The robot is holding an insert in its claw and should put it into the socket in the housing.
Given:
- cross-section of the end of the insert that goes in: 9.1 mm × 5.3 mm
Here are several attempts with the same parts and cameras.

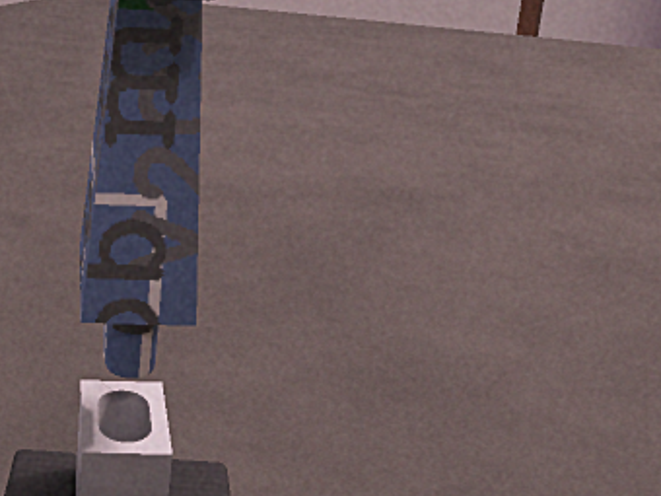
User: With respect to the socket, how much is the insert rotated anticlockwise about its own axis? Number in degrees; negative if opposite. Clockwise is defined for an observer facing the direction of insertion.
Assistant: 0
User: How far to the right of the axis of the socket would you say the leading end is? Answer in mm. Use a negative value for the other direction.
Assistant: 0
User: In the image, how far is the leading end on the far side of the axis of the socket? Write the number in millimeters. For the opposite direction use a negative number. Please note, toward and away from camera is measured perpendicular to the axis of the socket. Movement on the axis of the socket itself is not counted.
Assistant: 0
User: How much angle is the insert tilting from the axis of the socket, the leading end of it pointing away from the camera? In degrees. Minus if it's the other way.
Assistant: 0
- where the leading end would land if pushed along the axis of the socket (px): [124, 415]

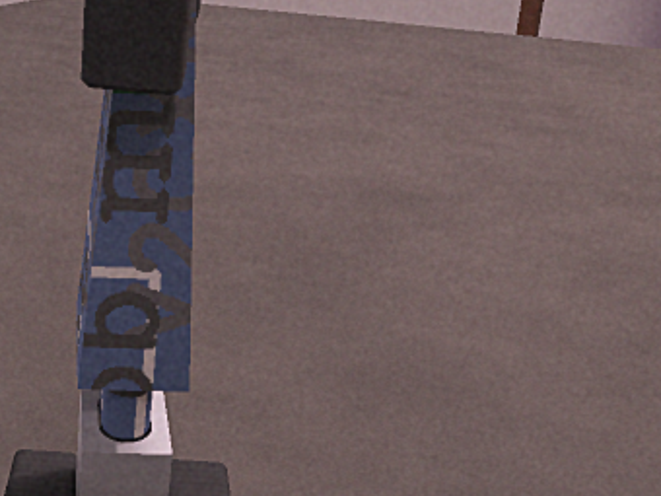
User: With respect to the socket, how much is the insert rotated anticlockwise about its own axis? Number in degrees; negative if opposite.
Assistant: 0
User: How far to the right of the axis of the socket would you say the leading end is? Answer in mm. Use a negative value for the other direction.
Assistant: 0
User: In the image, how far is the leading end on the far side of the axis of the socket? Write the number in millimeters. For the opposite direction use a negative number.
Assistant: 0
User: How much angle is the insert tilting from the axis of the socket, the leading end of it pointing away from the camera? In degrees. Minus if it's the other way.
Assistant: 0
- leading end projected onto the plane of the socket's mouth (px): [124, 415]

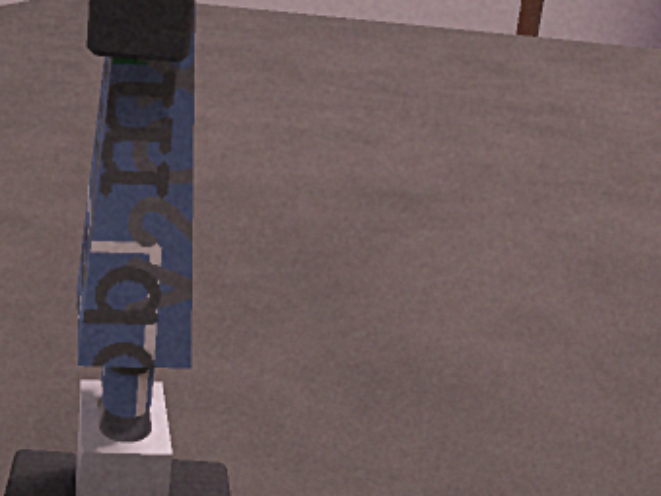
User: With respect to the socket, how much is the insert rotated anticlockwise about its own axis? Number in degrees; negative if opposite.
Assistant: 0
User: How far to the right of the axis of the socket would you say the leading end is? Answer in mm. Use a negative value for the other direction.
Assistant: 0
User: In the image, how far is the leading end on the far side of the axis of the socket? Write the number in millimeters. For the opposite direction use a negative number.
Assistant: 0
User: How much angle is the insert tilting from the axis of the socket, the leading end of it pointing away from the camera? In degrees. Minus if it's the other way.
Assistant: 0
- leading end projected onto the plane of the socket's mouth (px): [124, 415]

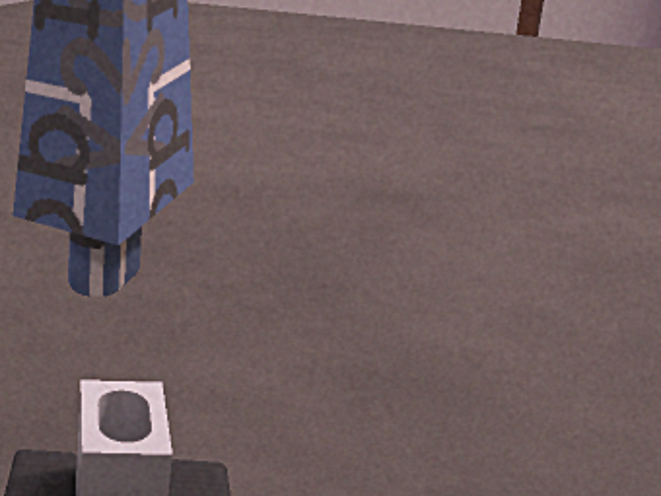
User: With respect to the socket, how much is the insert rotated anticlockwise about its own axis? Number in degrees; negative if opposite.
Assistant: -30
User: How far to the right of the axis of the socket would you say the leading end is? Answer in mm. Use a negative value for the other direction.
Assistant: -3
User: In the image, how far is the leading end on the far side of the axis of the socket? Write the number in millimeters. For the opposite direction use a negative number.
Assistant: -2
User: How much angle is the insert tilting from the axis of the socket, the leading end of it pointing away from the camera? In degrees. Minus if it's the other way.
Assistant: 1
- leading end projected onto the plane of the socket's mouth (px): [95, 426]

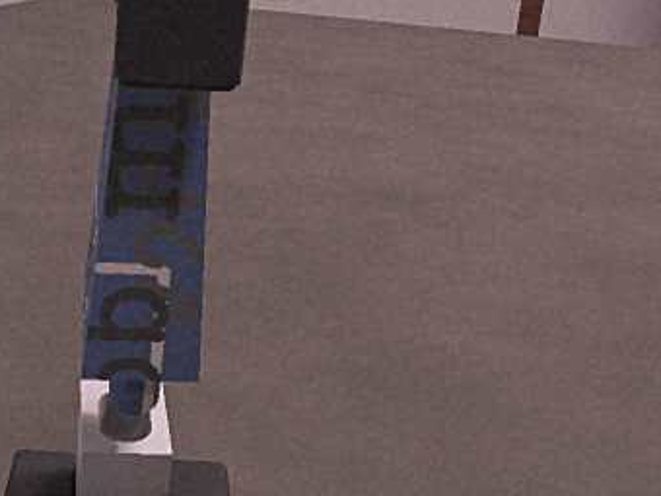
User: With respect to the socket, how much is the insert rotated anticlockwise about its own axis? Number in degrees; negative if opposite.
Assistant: -2
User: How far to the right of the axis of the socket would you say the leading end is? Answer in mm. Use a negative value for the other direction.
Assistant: 1
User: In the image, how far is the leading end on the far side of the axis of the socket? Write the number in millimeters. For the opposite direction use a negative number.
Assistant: -2
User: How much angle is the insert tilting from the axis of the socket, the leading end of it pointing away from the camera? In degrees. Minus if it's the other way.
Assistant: 11
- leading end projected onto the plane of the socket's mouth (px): [130, 426]

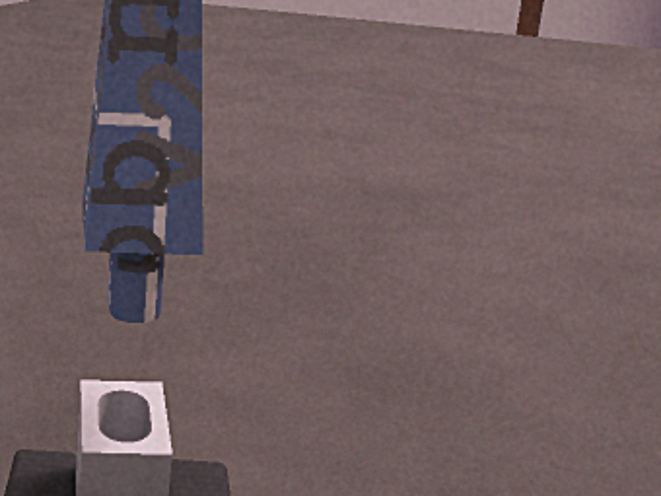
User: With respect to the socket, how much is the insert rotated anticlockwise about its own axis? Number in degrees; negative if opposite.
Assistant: 0
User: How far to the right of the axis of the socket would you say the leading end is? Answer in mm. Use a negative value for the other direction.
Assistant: 0
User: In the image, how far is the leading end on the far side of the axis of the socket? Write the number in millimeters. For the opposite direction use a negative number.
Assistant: 0
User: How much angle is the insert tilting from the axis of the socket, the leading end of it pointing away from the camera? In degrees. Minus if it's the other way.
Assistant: -8
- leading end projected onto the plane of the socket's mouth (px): [125, 416]

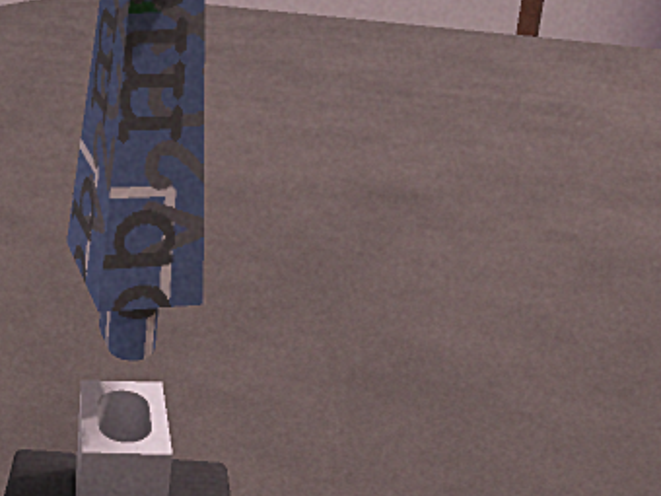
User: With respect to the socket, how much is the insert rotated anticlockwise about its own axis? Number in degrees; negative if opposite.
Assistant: 12
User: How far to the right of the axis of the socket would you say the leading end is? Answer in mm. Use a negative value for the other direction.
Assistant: 0
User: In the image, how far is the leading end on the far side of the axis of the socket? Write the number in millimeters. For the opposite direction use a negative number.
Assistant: 6
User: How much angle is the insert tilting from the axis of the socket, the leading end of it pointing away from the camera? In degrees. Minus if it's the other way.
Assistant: 0
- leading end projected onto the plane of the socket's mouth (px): [123, 385]

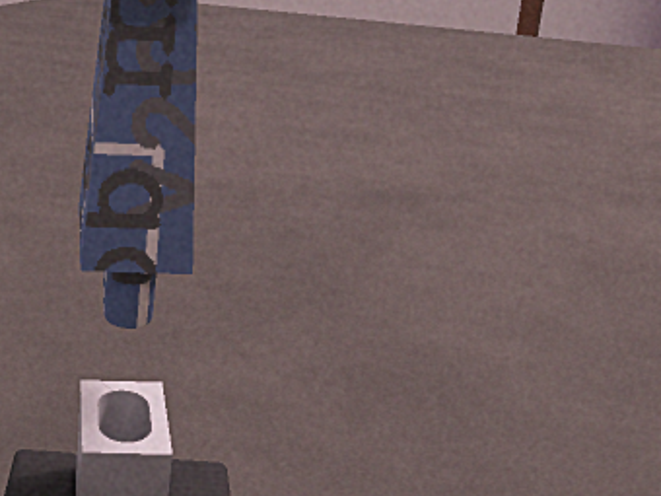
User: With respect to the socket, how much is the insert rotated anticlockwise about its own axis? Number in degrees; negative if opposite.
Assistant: 0
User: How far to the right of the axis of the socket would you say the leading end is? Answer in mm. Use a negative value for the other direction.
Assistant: -1
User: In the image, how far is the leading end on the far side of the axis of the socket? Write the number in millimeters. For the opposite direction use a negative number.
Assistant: 4
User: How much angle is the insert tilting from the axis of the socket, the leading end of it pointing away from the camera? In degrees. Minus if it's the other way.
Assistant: 0
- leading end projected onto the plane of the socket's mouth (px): [121, 391]
